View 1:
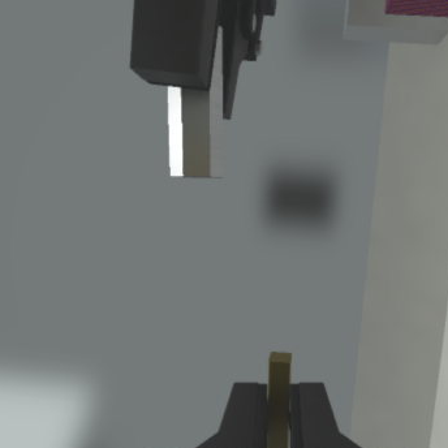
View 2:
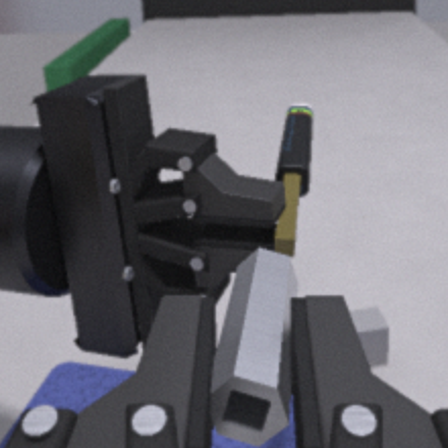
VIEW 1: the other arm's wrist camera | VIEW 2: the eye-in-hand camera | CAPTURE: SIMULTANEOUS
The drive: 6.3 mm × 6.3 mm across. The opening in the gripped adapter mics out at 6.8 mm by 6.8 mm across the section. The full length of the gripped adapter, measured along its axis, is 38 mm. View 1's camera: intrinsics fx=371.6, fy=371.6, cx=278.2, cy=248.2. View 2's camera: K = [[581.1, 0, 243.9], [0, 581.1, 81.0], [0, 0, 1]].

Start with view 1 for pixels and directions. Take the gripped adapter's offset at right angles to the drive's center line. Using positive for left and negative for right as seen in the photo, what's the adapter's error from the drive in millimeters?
+23.5 mm
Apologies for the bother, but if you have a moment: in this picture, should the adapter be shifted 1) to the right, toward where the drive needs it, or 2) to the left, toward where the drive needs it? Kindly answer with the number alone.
1
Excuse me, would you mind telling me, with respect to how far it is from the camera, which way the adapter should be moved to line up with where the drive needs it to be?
Nearer the camera
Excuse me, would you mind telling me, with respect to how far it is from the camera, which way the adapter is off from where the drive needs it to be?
Too far from the camera
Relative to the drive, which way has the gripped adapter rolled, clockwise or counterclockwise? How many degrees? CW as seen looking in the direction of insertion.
13 degrees clockwise
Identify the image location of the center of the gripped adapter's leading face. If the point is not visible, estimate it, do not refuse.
[197, 177]
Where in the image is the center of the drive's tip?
[280, 357]
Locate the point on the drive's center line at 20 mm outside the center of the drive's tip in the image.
[281, 291]
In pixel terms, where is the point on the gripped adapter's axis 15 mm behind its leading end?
[196, 120]
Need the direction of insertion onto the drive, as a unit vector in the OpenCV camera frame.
[-0.02, 0.98, 0.18]
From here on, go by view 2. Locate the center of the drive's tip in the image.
[284, 248]
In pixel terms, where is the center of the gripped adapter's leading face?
[267, 274]
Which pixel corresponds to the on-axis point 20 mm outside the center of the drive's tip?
[280, 285]
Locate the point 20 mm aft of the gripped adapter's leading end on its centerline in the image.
[258, 335]
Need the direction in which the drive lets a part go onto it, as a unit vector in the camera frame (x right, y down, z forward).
[0.13, -0.25, 0.96]
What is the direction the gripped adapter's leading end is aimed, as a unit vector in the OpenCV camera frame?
[0.13, -0.25, 0.96]
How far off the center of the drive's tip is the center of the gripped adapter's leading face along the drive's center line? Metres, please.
0.0514 m
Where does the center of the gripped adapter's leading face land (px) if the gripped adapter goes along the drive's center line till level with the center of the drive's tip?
[282, 178]
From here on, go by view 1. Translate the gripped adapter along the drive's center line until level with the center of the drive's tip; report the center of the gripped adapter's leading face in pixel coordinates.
[200, 353]
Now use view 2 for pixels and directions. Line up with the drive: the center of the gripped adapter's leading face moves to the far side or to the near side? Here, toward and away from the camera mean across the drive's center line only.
Far side
